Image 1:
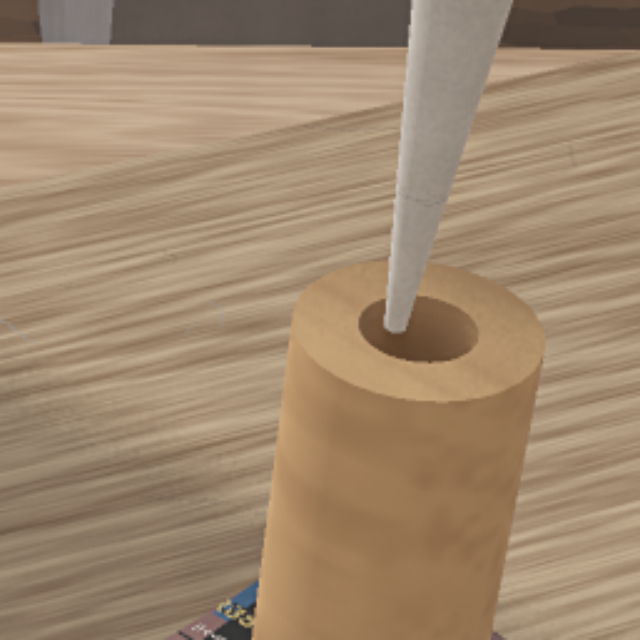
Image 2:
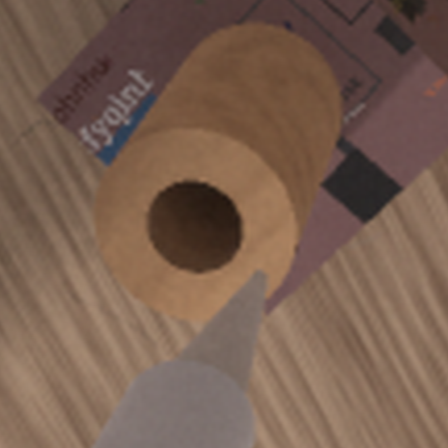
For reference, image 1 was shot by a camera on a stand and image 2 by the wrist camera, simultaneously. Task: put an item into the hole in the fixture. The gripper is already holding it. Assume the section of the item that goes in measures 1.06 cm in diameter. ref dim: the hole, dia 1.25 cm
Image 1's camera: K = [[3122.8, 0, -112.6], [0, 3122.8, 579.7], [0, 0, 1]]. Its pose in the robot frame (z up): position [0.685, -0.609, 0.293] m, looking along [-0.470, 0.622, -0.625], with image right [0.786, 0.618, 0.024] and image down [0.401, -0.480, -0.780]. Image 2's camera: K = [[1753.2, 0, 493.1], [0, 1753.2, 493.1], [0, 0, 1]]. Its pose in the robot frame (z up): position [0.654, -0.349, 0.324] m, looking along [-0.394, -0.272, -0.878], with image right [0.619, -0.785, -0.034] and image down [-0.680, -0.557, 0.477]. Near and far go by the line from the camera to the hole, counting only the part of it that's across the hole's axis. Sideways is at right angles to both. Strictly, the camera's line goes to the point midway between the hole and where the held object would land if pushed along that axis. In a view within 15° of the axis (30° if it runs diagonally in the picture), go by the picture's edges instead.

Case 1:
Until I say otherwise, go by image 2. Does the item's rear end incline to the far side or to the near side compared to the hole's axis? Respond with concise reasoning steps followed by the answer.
If it were straight, the item would be seen about 23° from end-on
It's seen about 21° from end-on
Its rear end leans 23 - 21 = 2° to the near side, so its tip points to the far side
Answer: Near side

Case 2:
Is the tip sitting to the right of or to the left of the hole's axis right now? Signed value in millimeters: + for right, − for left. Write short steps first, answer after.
Tip at [259, 278], hole at [195, 227]
Gap along the axis ≈ 6.2 mm
Pushed straight in, it lands at [267, 260]
Its miss has a component of 79.5 px right
Scale that way ≈ 7.9 px/mm
Offset = 79.5 / 7.9 = 10.1 mm
Answer: 10.1

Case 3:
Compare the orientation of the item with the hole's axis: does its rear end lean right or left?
Left
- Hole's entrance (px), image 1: [418, 328]
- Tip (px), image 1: [395, 326]
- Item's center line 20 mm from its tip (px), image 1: [430, 154]
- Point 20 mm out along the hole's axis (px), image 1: [444, 162]
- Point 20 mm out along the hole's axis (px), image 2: [164, 285]
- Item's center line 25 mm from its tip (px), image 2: [224, 350]
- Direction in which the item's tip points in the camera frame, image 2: [0.04, -0.44, 0.90]
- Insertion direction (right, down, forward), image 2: [0.03, -0.48, 0.88]
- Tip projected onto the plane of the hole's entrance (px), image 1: [387, 377]

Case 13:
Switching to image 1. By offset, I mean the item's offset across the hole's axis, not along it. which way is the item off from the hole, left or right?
left

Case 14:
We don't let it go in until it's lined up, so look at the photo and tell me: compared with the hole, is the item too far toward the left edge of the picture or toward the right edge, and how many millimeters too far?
Toward the left edge, 2.4 mm
